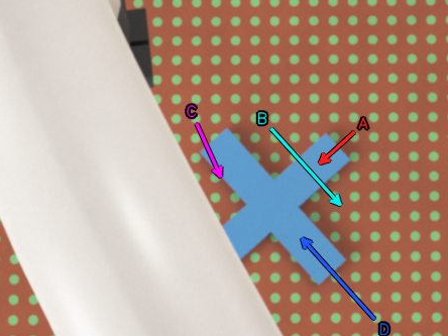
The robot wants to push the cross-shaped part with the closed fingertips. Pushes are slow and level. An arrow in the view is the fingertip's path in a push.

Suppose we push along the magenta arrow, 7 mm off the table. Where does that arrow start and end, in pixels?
From (196, 124) to (220, 176)

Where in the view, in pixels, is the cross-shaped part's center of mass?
(272, 206)

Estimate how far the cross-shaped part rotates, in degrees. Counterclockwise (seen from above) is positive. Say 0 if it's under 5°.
10
